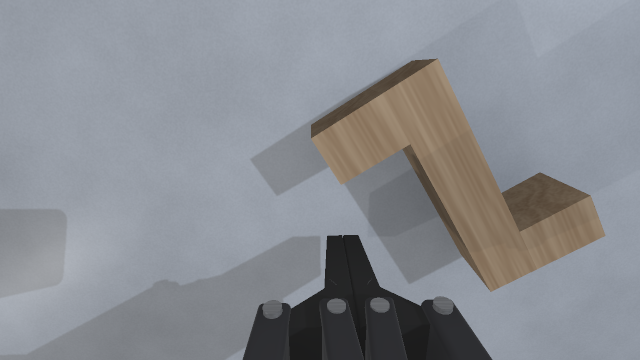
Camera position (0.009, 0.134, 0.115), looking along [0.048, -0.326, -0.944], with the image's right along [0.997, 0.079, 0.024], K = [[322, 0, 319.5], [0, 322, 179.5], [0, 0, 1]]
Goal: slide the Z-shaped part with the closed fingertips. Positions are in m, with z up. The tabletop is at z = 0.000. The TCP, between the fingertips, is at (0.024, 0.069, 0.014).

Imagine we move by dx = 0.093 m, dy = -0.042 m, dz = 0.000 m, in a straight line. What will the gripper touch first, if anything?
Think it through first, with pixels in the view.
Path of the gripper's tip: (342, 257) to (553, 357)
Height above the table: 0.014 m to 0.014 m
Nothing is in the way.
Answer: Nothing
